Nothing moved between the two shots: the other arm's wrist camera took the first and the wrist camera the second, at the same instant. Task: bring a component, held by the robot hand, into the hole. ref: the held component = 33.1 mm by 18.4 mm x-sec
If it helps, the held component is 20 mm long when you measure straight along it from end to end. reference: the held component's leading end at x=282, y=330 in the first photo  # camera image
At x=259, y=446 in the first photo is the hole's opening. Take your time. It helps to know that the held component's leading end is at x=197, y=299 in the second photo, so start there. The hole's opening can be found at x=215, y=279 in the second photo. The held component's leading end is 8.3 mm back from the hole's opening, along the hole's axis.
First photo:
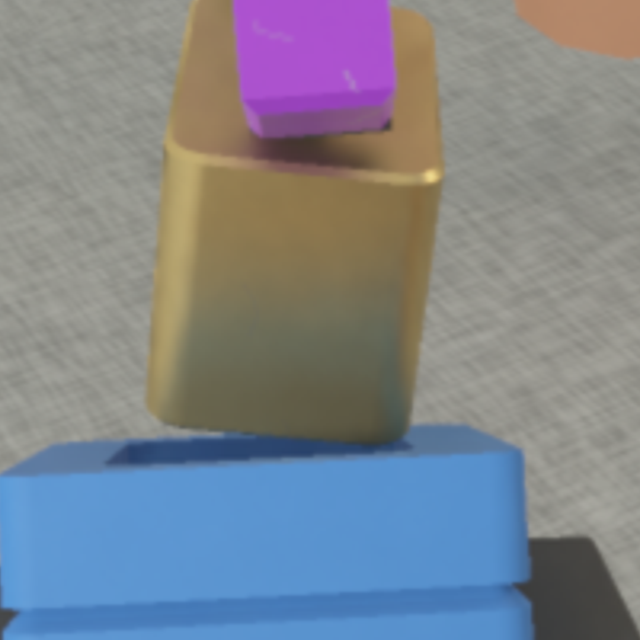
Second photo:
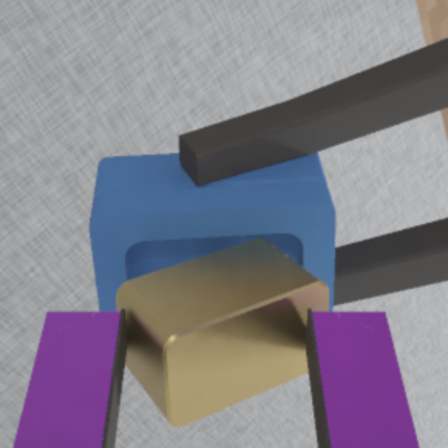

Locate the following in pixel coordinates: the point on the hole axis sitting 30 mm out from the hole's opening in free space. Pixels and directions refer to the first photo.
x=239, y=30
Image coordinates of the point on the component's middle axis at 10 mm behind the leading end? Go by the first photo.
x=295, y=207
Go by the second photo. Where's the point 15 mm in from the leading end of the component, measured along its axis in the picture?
x=237, y=338
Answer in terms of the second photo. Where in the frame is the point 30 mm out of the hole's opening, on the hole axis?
x=224, y=393
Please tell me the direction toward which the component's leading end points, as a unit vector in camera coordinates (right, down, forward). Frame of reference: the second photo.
[-0.49, -0.26, 0.83]
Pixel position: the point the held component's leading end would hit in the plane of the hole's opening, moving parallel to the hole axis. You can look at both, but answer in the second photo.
x=195, y=271
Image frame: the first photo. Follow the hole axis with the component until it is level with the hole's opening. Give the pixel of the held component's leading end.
x=288, y=442
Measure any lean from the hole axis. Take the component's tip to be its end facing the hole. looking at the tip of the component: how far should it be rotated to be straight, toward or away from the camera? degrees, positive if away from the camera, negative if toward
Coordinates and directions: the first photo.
-27°
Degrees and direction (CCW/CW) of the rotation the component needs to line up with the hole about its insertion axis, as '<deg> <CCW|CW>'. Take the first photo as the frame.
2 CCW
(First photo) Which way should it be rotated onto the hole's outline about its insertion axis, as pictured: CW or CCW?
CCW
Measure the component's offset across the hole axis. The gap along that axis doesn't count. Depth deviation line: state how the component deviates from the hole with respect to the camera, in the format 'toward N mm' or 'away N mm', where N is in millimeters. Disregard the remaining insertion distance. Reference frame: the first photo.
away 3.9 mm
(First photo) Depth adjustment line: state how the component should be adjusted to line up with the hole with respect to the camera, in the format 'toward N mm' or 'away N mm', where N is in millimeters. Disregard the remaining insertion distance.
toward 3.9 mm
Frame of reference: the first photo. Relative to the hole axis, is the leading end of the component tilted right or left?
Left
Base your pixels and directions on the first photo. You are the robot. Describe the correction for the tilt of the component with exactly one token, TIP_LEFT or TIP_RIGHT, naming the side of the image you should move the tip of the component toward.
TIP_RIGHT
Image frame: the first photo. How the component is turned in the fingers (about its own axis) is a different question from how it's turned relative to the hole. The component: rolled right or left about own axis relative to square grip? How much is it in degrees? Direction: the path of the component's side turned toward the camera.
3° right
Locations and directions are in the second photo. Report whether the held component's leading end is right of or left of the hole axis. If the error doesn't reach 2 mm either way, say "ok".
Left
